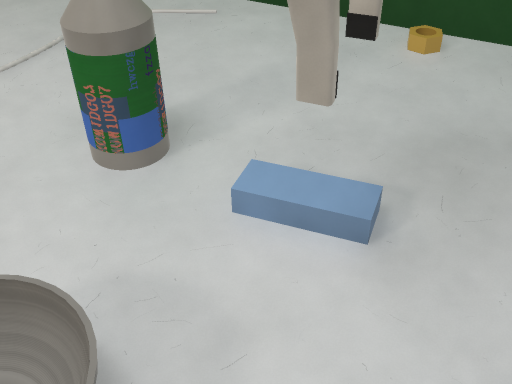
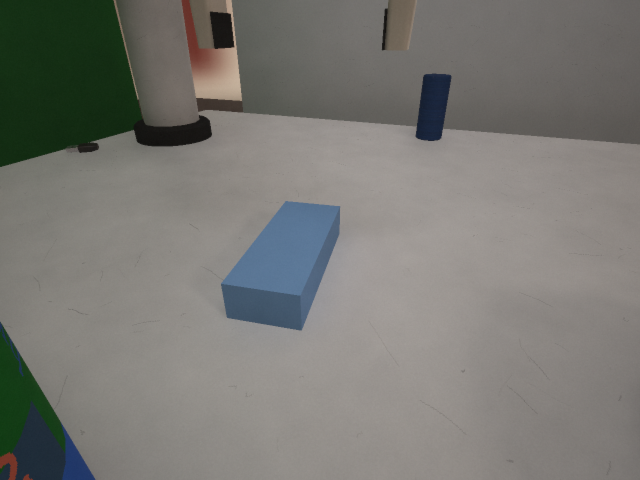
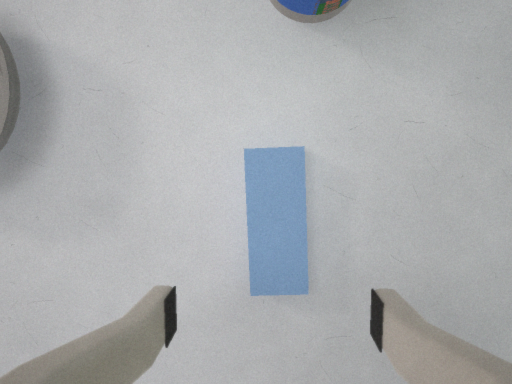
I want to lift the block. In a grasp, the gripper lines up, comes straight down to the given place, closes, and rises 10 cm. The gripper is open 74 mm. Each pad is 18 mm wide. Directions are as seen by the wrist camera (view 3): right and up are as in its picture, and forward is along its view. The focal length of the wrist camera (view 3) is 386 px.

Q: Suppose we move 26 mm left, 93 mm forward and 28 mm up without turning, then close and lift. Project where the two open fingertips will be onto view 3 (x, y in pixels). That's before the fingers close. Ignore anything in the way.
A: (166, 218) and (284, 218)

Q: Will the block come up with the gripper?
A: No.
